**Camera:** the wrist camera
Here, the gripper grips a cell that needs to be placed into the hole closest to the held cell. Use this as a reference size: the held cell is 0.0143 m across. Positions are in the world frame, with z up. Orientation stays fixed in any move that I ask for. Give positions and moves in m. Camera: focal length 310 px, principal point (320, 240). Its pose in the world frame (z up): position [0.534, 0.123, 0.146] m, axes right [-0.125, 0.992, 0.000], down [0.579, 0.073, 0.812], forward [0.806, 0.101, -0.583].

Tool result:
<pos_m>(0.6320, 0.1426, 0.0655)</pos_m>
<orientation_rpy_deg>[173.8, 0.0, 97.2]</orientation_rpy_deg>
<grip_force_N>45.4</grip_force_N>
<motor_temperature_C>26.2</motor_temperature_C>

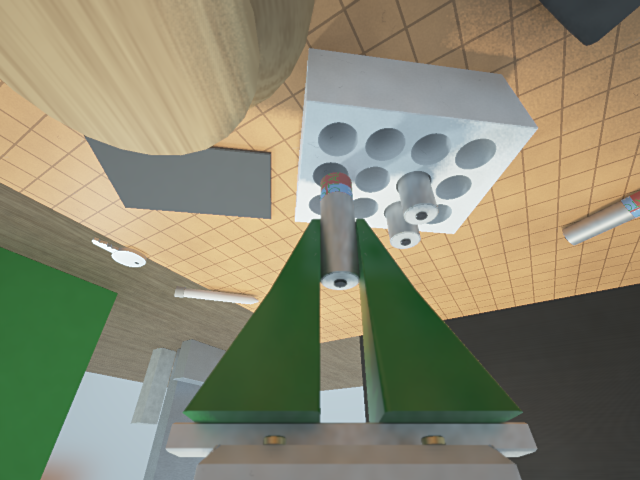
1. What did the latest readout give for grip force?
45.4 N
